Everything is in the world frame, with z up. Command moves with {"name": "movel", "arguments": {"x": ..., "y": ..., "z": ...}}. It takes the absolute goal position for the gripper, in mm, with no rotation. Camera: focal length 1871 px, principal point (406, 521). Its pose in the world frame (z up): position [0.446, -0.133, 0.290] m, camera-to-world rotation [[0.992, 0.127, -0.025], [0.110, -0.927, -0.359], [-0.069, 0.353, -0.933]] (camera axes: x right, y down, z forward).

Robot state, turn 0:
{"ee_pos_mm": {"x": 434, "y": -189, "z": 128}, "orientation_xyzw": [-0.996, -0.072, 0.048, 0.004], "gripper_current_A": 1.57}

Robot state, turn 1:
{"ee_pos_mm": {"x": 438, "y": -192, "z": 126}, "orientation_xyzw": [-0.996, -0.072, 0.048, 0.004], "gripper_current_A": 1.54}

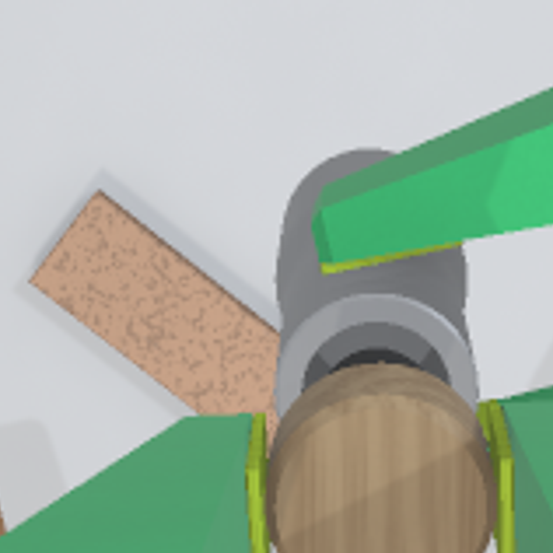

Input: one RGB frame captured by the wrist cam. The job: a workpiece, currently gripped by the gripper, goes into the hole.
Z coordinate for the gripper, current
126
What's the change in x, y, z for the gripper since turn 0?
{"x": 4, "y": -3, "z": -2}
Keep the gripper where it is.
{"name": "movel", "arguments": {"x": 438, "y": -192, "z": 126}}
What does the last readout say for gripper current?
1.54 A
